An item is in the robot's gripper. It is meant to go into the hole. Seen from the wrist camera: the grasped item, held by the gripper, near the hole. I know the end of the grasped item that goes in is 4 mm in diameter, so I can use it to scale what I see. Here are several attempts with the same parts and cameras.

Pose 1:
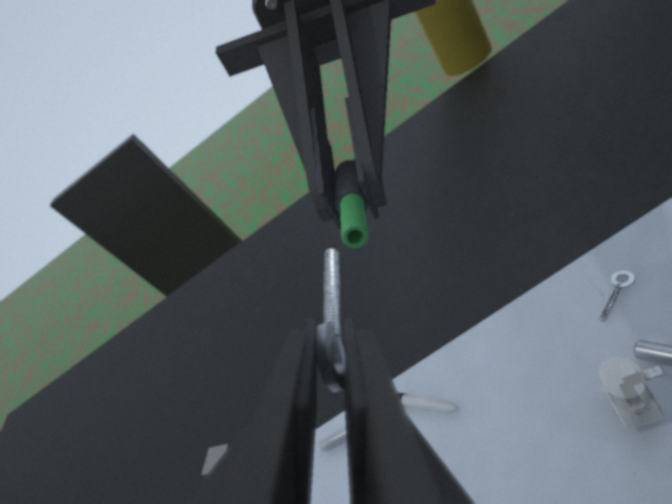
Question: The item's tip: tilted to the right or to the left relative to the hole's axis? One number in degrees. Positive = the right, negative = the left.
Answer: +0.6

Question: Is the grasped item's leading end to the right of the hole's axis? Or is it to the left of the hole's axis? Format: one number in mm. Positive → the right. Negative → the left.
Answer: -6.4

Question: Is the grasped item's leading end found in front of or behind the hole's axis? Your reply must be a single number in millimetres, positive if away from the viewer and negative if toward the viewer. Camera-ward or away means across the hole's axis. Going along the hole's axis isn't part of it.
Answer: +3.2

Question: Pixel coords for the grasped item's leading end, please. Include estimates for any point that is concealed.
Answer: [331, 253]

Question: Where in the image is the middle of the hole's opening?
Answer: [355, 236]

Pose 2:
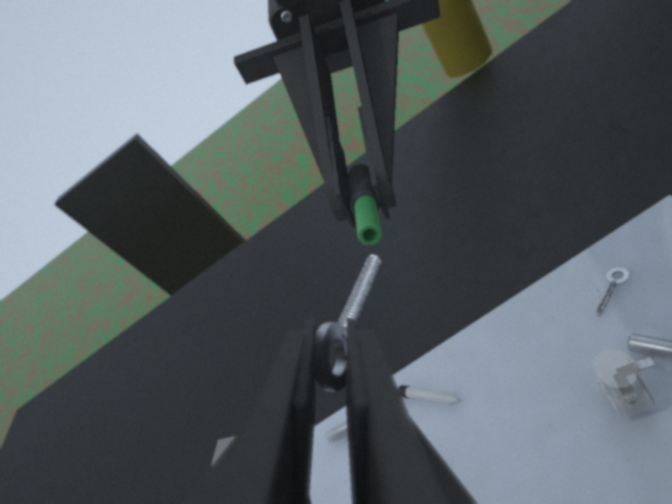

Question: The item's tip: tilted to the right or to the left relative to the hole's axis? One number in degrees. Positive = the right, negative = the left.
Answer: +19.7

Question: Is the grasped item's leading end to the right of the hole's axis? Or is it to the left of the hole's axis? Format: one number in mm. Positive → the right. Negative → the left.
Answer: +0.2

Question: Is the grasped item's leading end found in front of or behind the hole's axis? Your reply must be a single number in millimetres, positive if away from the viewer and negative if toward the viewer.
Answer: -1.2

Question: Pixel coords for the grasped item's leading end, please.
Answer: [374, 260]

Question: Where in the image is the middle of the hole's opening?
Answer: [369, 235]
